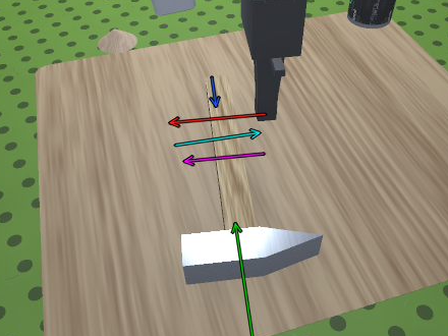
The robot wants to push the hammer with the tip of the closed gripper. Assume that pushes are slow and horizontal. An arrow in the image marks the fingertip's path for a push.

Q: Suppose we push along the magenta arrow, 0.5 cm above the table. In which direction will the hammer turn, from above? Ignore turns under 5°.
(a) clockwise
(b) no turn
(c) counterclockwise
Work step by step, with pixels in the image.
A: The push goes from (263, 153) to (184, 161).
In the image, it goes mostly left.
The center of mass is at (237, 239). Projected to the push's height, it's at (237, 245).
The push's line passes above the center of mass.
Pushing left, above the center of mass, turns it counterclockwise.
Answer: c
